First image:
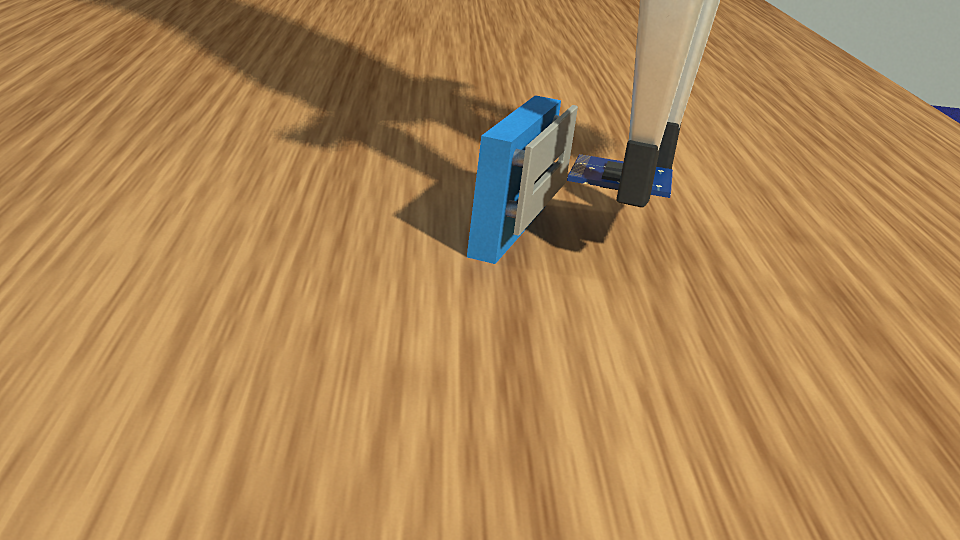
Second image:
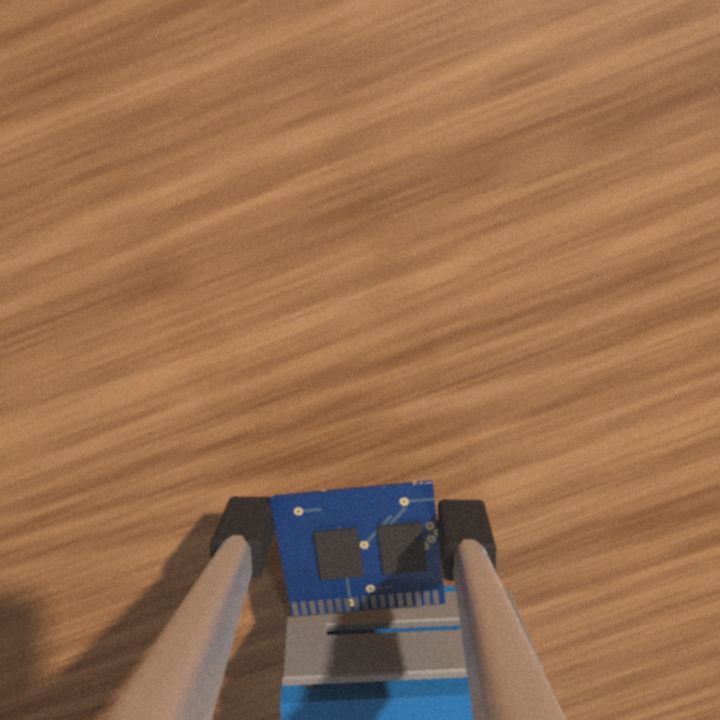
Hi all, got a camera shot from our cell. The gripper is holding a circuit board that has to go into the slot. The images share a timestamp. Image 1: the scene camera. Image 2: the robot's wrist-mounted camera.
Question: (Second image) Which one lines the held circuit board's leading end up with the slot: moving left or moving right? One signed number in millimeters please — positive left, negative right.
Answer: -9

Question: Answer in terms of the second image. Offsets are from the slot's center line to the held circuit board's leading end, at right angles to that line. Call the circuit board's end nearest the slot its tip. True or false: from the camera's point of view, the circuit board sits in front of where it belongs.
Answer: True

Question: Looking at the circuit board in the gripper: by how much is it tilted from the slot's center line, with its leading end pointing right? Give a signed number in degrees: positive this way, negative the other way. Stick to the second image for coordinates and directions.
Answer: 7

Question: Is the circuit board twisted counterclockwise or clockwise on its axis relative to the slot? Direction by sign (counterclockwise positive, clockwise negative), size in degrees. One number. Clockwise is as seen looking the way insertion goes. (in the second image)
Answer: -5

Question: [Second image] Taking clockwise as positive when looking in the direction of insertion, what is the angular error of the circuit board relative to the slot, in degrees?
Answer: 5°
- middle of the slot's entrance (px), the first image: [550, 171]
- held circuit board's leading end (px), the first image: [573, 166]
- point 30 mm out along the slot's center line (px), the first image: [645, 191]
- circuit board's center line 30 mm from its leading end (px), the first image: [668, 182]
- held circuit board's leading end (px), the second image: [368, 608]
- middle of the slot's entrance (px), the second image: [406, 625]
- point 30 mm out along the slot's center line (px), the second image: [408, 510]
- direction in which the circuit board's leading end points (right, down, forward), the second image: [0.13, 0.94, 0.32]
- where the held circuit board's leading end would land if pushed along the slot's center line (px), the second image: [368, 627]
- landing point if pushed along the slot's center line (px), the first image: [557, 163]
